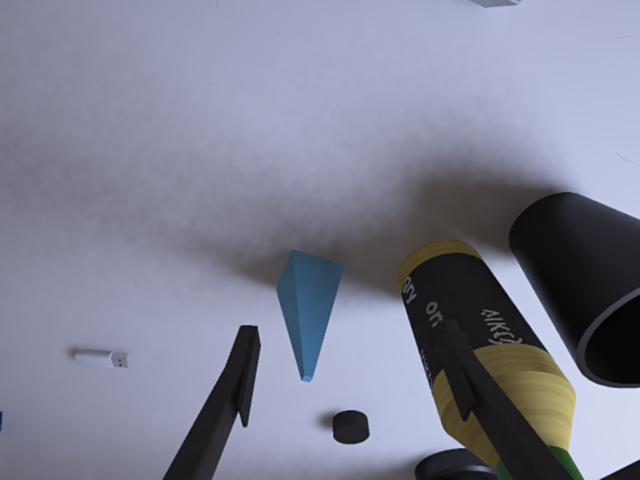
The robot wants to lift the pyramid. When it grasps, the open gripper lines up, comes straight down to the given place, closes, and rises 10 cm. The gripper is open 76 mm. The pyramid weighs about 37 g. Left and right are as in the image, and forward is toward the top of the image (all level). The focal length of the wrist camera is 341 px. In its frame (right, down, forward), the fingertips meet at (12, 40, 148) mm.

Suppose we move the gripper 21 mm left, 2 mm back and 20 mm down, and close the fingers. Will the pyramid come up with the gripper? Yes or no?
No

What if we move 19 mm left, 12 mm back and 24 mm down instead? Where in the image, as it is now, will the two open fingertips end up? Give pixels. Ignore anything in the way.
(231, 315) and (380, 311)

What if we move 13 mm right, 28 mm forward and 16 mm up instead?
(281, 314) and (499, 308)

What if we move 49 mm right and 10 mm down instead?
(369, 317) and (535, 313)
